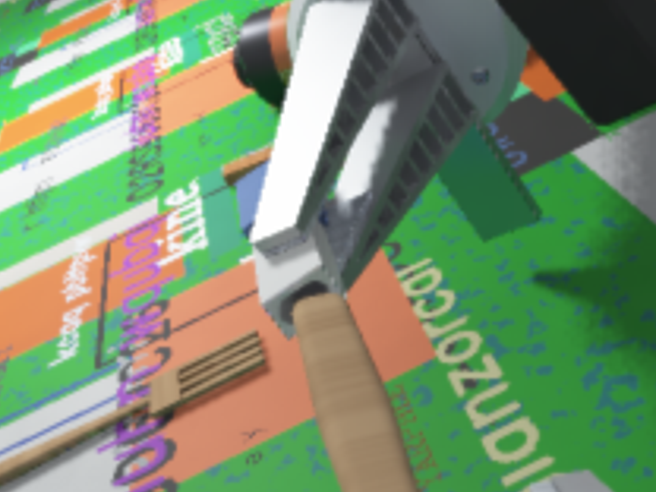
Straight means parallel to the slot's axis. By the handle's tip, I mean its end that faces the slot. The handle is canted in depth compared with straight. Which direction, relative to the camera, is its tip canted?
Away from the camera

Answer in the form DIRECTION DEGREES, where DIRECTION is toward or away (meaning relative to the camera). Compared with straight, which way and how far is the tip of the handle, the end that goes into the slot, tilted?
away 11

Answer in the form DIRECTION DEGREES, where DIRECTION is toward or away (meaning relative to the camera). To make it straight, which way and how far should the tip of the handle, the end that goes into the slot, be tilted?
toward 11

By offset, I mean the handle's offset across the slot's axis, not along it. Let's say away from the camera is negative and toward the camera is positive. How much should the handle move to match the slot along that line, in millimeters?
-9 mm

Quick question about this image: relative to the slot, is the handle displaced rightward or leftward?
It's displaced rightward.

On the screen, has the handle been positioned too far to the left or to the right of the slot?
It has been positioned too far to the right.

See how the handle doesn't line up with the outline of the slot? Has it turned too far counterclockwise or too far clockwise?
clockwise

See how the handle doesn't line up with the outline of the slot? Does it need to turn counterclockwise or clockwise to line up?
counterclockwise

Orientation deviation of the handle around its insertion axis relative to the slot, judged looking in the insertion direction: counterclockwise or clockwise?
clockwise
